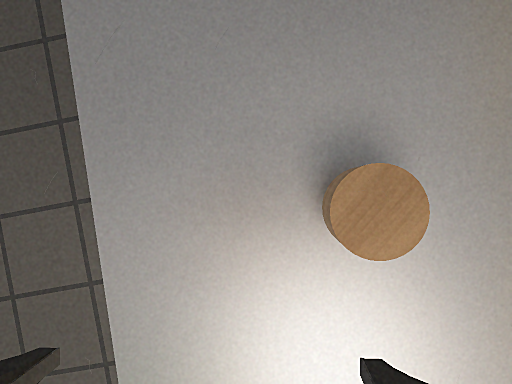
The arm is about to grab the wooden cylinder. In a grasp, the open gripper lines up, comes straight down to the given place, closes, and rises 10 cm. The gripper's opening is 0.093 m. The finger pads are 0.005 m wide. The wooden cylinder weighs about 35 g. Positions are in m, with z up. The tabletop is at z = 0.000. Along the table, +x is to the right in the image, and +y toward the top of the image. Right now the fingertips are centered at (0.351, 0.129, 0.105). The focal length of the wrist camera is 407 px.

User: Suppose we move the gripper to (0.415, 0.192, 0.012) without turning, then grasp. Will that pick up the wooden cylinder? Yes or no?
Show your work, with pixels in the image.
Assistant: Open fingertips: (270, 168) and (450, 170)
Their height above the table: 0.012 m
Way in: clear.
The fingers overlap it by 0.023 m from their tips.
They meet a corner or a slope.
That's too steep for friction to hold.
Answer: No

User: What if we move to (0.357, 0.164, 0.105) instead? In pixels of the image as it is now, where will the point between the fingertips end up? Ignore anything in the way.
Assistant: (224, 249)

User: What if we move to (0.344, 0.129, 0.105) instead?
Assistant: (184, 360)

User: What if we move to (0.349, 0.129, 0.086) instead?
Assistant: (209, 337)
